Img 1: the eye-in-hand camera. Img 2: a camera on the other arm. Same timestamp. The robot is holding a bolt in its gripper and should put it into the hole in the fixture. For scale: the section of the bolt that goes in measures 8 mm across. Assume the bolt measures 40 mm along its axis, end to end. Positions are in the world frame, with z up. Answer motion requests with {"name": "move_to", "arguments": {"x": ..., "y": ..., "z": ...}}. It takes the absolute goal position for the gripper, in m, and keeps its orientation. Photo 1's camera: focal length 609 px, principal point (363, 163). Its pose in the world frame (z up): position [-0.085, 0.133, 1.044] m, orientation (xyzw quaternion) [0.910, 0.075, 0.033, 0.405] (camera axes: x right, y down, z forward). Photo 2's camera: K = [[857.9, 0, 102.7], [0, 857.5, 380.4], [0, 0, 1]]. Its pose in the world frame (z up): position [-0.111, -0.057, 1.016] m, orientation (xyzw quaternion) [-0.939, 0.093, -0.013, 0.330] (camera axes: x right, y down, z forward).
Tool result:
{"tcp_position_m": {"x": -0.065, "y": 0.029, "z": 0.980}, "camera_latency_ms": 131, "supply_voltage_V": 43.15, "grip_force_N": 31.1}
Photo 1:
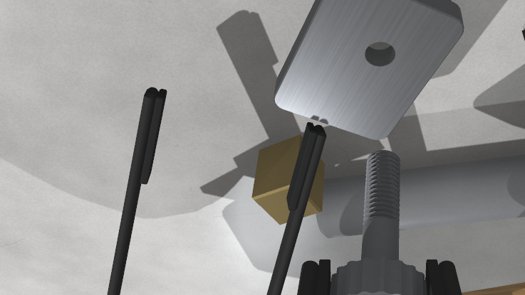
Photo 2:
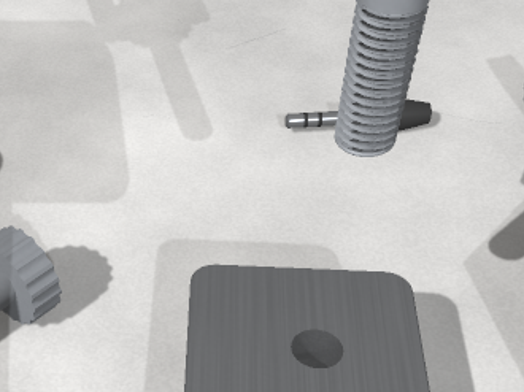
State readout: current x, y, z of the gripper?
{"x": -0.065, "y": 0.029, "z": 0.980}

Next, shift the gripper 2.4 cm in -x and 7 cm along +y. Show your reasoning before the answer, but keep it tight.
Now at {"x": -0.065, "y": 0.029, "z": 0.980}
Move by {"x": -0.024, "y": 0.070, "z": 0.000}
x: -0.065 - 0.024 = -0.089
y: 0.029 + 0.070 = 0.099
z: 0.980 + 0.000 = 0.980
=> {"name": "move_to", "arguments": {"x": -0.089, "y": 0.099, "z": 0.980}}
